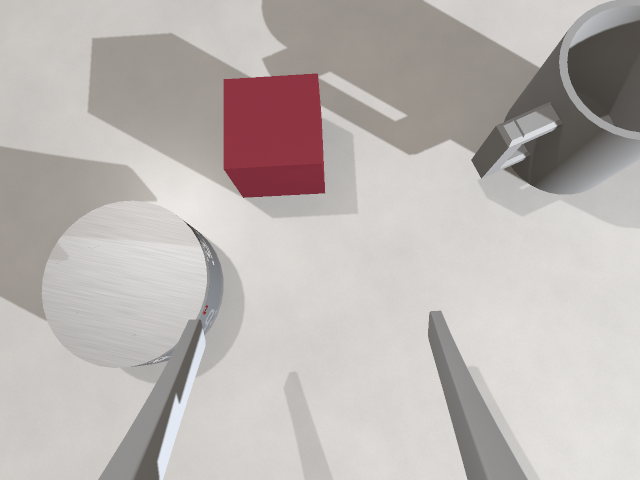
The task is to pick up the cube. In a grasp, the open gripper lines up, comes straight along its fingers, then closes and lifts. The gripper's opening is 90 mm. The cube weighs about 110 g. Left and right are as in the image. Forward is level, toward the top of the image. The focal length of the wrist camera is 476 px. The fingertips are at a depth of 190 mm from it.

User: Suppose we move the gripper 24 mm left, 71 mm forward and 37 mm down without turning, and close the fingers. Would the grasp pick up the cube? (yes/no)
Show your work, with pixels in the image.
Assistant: Open fingertips: [183, 189] and [359, 182]
Their height above the table: 41 mm
Way in: clear.
Between the pads: nothing. They close 3 mm to the side of it.
Answer: no

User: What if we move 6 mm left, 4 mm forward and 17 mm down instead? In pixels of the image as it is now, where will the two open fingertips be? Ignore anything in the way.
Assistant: [201, 323] and [407, 316]

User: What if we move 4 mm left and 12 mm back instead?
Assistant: [191, 361] and [419, 354]
